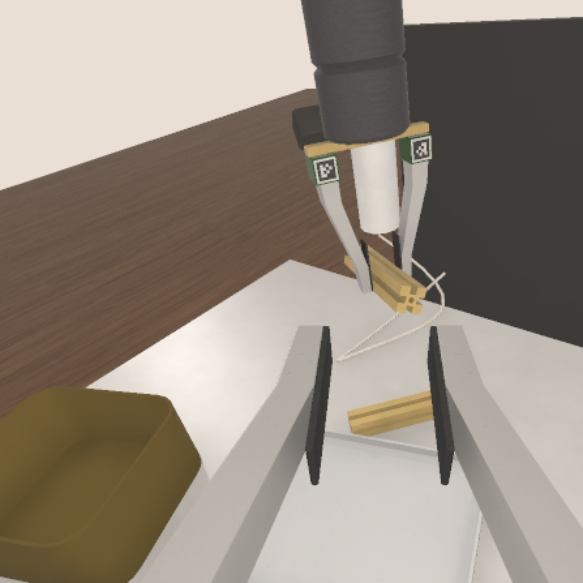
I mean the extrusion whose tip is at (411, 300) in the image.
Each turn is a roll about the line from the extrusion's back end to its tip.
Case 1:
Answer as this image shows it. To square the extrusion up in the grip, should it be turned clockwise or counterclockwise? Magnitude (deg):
22° counterclockwise
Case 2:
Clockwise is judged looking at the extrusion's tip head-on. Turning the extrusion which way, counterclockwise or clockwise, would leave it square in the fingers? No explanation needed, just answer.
Counterclockwise
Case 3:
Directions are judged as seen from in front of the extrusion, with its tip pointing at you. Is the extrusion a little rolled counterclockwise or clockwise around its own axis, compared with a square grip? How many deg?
22° clockwise
